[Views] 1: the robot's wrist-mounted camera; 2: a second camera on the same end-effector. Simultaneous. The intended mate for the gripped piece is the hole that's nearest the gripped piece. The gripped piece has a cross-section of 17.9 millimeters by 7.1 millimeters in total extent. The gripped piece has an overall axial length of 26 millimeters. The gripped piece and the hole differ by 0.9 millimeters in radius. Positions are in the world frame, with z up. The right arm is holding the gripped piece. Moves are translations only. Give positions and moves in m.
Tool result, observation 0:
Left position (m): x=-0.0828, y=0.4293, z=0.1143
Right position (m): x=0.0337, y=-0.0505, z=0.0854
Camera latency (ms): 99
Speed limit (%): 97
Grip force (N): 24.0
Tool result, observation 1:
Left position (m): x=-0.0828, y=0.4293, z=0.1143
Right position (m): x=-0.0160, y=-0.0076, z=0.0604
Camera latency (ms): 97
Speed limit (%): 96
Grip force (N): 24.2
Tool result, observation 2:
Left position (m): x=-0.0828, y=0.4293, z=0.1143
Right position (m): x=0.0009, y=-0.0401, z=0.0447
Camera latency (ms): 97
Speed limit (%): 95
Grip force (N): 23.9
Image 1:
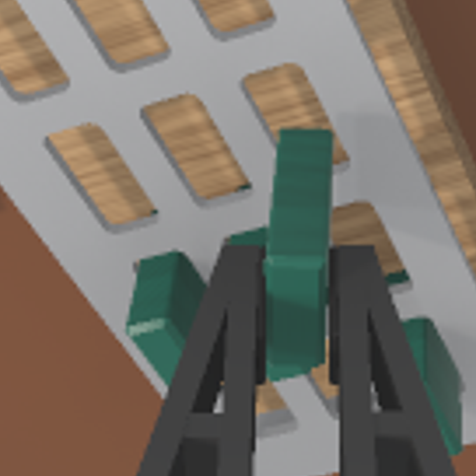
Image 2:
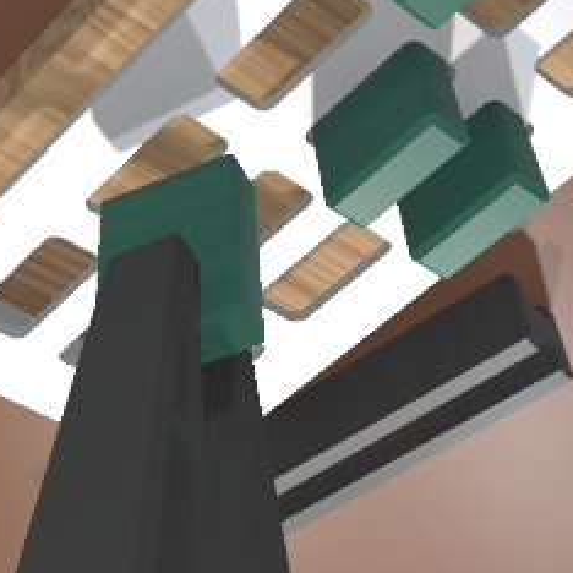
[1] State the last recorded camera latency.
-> 97 ms
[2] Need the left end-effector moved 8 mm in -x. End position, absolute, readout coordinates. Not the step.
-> x=-0.0908, y=0.4293, z=0.1143
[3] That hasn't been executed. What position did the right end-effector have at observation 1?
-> x=-0.0160, y=-0.0076, z=0.0604
